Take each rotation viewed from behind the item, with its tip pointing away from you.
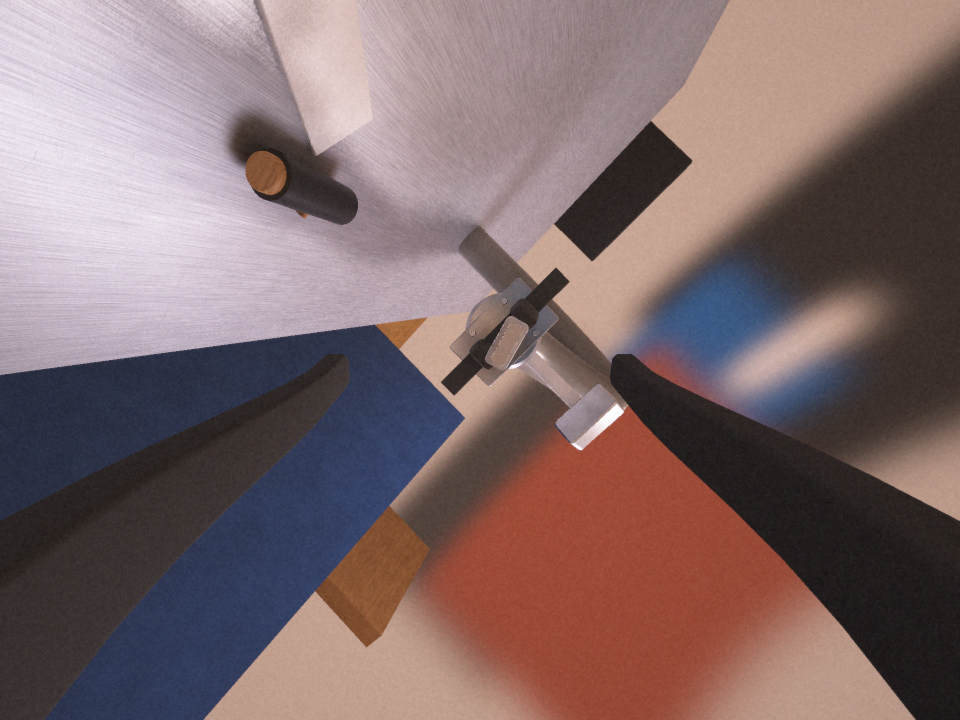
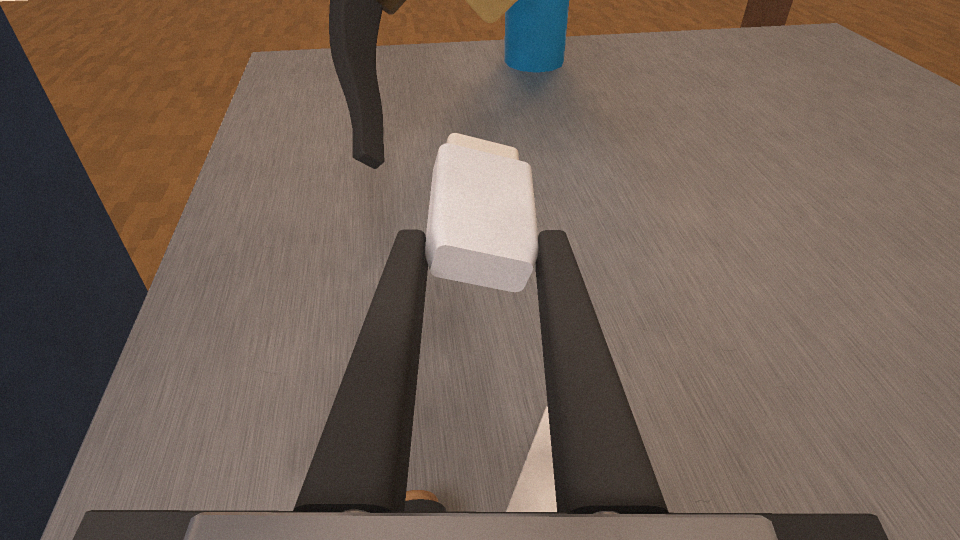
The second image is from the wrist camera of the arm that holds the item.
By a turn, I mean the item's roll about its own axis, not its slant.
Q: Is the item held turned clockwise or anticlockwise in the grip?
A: Clockwise
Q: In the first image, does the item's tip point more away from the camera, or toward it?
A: Toward
